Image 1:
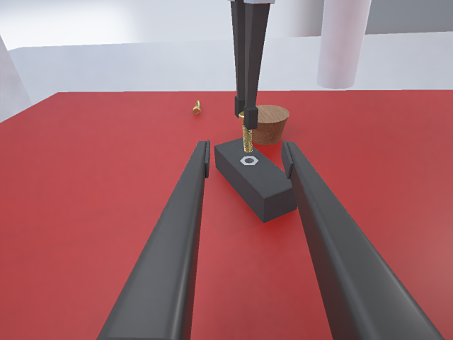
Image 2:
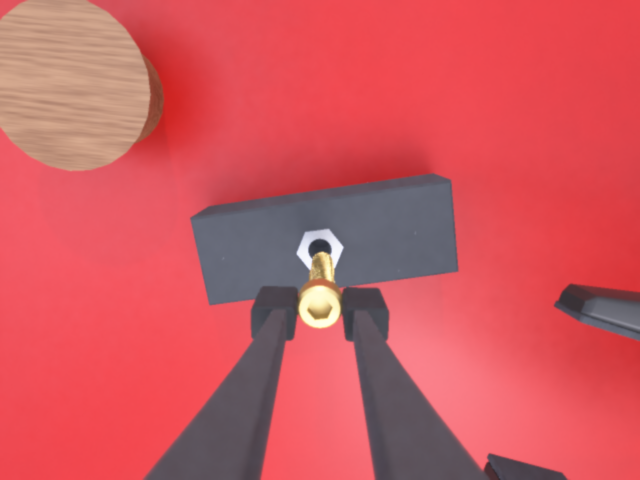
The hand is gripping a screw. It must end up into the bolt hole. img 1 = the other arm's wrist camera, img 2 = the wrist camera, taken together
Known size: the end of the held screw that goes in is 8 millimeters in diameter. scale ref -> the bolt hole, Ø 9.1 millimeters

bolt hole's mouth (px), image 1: (249, 160)
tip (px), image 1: (248, 150)
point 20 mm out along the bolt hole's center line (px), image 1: (249, 142)
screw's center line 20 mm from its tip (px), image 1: (247, 131)
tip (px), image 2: (322, 262)
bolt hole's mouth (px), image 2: (319, 250)
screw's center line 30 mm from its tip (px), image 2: (320, 297)
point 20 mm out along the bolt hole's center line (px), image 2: (319, 265)
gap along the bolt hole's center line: 12 mm
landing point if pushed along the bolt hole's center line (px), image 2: (322, 253)
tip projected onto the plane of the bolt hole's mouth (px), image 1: (248, 161)

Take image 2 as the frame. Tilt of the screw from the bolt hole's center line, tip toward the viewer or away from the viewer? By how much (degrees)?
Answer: toward, 3°

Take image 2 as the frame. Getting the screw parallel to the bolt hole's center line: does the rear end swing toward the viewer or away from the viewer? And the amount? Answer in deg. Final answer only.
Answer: toward, 3°

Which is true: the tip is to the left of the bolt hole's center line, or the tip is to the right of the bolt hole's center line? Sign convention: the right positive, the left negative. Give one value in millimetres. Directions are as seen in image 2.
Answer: 1

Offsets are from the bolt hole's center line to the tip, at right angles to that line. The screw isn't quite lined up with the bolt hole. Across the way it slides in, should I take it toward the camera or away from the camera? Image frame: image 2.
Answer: toward

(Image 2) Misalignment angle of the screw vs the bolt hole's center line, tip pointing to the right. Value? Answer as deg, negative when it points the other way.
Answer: 1

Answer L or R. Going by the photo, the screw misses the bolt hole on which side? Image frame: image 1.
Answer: L

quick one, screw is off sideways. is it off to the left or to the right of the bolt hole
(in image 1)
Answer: to the left
